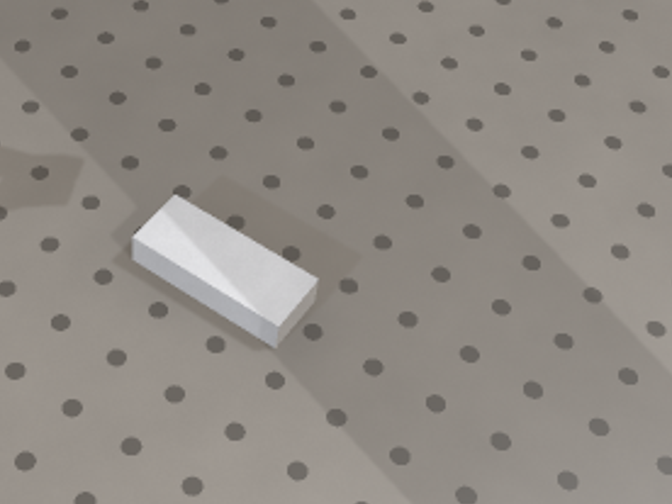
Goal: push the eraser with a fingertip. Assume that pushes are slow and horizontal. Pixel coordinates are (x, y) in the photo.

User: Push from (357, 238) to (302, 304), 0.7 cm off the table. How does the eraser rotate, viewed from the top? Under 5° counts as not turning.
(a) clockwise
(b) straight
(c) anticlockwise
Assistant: a
